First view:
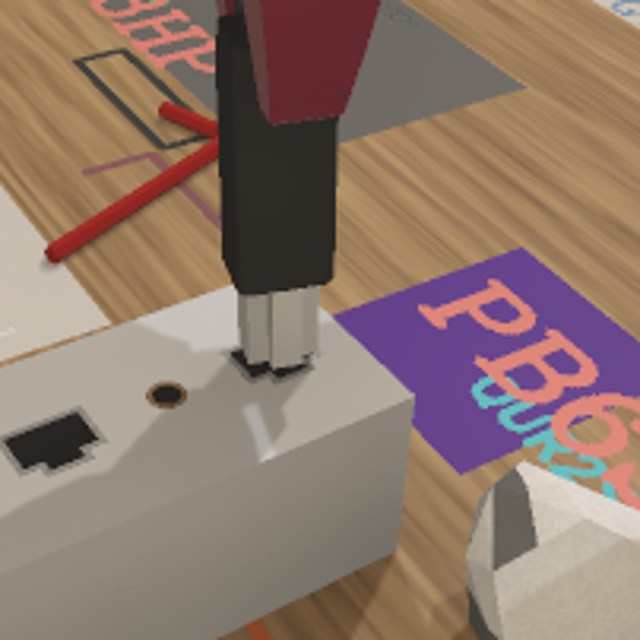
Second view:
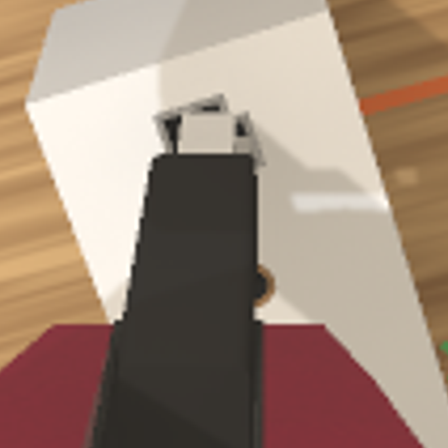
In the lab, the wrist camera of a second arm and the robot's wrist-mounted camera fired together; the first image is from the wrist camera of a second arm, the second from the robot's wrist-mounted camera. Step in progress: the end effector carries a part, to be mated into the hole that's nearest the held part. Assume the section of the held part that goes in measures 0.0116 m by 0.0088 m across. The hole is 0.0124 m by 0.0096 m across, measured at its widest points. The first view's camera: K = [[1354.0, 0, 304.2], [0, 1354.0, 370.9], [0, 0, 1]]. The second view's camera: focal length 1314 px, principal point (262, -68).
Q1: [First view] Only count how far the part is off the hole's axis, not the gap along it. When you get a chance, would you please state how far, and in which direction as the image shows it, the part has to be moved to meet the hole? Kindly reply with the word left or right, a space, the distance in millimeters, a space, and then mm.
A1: left 0.8 mm
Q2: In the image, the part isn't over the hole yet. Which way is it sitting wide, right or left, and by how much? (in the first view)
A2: Right, 0.8 mm
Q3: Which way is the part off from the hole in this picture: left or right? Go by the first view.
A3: right
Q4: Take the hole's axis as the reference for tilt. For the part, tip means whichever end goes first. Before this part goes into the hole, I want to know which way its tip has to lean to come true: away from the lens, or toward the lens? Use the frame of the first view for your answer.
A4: Away from the lens
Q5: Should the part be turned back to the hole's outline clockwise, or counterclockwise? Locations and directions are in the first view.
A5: counterclockwise
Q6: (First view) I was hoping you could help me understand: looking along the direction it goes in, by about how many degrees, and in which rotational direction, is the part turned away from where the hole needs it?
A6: 17° clockwise
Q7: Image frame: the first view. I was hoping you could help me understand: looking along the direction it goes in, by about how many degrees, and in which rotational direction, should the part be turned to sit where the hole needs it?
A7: 17° counterclockwise
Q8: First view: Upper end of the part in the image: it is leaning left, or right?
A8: left
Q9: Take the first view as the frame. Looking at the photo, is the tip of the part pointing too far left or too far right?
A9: It's pointing too far right.
